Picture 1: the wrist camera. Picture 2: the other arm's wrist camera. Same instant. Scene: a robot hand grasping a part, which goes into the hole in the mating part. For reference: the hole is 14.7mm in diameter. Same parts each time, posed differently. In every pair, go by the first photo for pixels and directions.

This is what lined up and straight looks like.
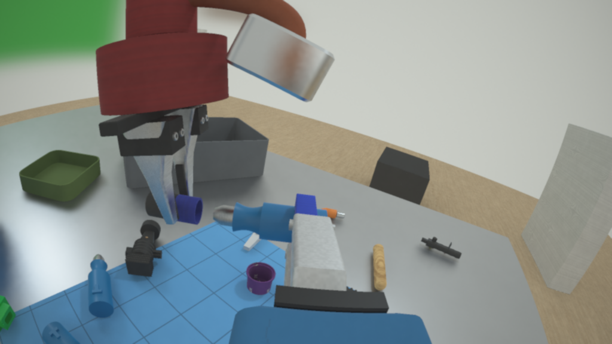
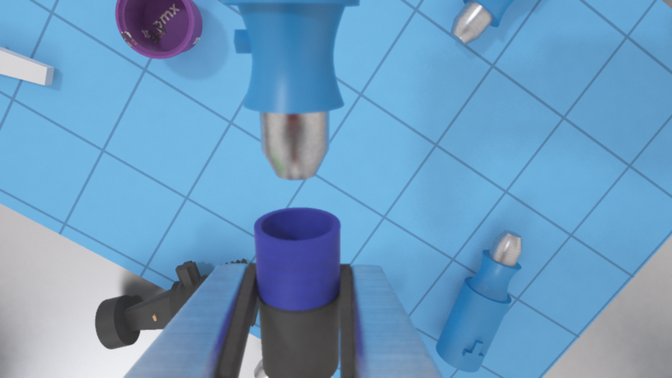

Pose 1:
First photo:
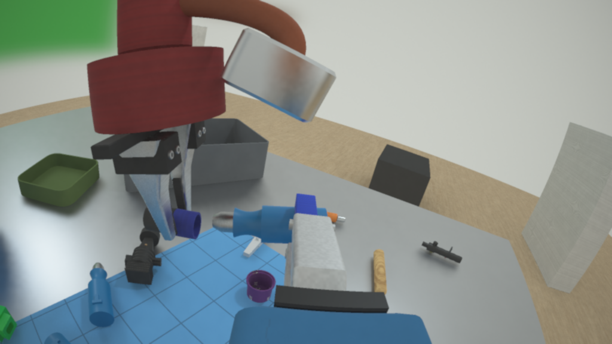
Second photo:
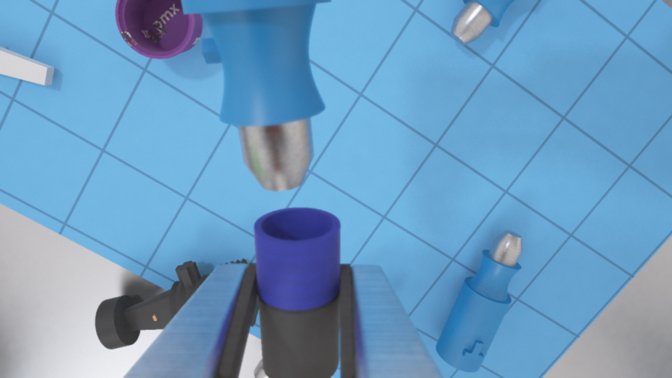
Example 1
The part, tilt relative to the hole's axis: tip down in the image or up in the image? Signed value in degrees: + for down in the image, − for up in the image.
5
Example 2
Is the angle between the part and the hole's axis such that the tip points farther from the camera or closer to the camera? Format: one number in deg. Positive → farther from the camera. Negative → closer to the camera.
-2
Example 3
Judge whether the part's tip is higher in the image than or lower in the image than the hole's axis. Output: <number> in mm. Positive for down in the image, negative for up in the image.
-5
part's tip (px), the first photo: [213, 221]
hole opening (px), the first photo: [197, 225]
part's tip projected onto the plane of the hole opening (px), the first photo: [197, 218]
